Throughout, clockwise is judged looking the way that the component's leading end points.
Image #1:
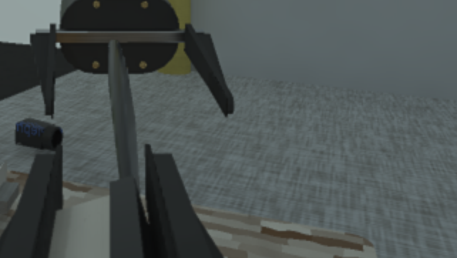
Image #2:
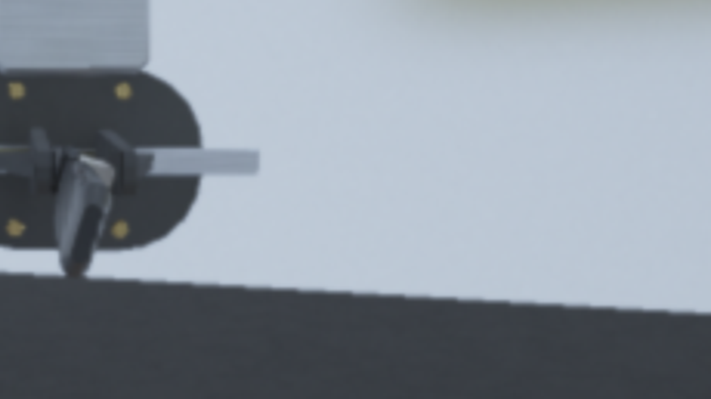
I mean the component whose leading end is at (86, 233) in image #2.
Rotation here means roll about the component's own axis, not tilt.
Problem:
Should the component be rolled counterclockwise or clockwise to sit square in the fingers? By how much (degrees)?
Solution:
Clockwise, 16°
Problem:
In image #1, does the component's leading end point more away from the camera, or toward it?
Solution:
Away
